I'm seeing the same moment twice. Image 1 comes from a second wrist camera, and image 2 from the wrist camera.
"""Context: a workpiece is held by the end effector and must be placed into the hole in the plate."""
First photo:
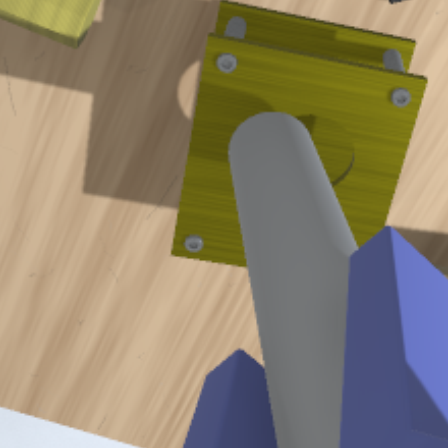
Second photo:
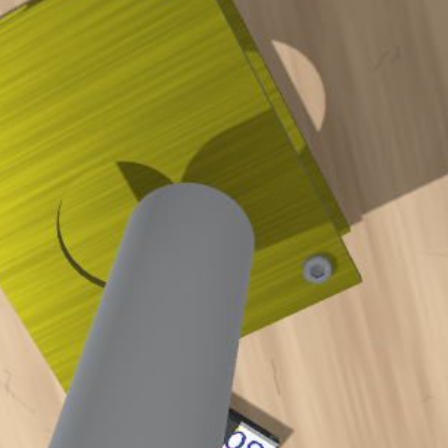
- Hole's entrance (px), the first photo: (310, 154)
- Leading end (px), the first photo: (270, 150)
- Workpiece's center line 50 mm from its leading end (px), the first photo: (302, 258)
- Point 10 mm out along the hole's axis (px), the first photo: (310, 174)
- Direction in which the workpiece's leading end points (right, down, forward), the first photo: [-0.23, -0.34, 0.91]
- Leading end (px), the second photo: (189, 240)
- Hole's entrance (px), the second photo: (124, 227)
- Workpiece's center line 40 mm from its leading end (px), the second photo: (150, 394)
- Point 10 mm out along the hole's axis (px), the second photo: (117, 248)
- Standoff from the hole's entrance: 10 mm
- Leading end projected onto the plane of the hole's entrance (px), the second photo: (192, 221)
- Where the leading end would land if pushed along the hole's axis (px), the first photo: (272, 132)

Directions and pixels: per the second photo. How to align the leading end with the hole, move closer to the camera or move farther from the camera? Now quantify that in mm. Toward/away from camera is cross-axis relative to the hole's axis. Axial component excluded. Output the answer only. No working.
Farther, 4 mm

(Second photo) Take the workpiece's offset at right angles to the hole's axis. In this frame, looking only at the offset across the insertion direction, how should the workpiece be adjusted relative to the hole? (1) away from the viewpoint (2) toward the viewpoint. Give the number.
1

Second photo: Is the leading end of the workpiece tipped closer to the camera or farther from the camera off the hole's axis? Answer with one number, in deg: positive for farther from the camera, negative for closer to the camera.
-11

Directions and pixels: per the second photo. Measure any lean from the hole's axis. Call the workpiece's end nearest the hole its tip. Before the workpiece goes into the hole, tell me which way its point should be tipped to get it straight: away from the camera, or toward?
Away

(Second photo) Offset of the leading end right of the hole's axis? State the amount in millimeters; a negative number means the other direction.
11

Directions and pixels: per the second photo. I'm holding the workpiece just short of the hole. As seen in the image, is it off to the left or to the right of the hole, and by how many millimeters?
To the right, 11 mm

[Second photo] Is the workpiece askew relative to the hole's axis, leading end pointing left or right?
Right

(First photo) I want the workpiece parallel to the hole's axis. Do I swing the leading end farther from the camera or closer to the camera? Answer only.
Closer

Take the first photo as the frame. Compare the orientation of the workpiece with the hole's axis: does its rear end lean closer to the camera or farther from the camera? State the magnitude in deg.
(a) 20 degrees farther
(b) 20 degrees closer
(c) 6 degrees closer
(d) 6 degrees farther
c
